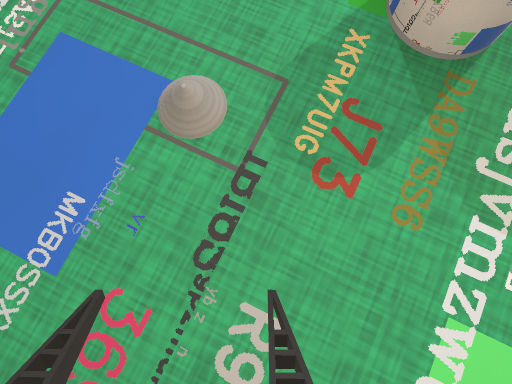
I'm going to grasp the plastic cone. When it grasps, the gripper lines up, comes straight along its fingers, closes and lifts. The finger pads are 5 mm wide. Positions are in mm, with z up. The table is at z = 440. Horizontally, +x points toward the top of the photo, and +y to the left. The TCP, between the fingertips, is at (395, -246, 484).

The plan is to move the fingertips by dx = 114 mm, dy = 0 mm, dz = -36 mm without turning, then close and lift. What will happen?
It slips out of the fingers as they lift.
